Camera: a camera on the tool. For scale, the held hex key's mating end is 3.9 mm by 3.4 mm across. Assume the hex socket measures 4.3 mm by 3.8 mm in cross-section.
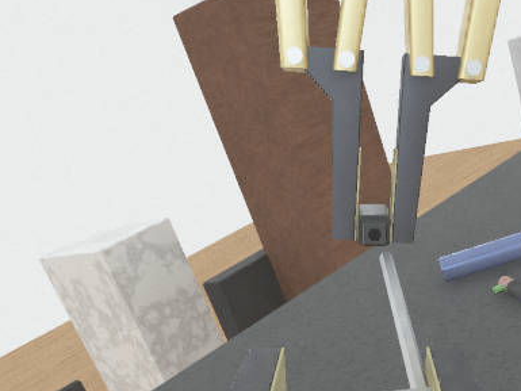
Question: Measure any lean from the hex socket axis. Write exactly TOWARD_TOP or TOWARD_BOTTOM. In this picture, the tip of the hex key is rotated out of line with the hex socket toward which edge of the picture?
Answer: TOWARD_TOP
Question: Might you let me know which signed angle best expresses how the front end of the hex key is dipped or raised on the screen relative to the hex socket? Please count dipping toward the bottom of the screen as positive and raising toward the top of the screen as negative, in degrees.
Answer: -6°
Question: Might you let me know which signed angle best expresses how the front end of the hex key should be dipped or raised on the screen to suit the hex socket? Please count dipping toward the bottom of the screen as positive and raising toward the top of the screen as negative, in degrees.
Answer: +6°
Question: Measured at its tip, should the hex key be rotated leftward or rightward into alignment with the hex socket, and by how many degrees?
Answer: Rightward, 2°
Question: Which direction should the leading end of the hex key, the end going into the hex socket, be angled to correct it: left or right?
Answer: right
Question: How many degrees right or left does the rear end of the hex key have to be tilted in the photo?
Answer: 2° left.
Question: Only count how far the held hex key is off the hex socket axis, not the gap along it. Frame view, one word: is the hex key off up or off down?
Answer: down
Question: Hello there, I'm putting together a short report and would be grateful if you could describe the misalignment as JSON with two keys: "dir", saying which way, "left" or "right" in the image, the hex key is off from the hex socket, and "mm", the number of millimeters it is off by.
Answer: {"dir": "right", "mm": 3.2}
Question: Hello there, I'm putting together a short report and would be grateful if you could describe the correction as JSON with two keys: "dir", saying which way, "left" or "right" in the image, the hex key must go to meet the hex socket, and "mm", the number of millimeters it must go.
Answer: {"dir": "left", "mm": 3.2}
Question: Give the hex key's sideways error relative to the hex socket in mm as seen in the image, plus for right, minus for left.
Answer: +3.2 mm
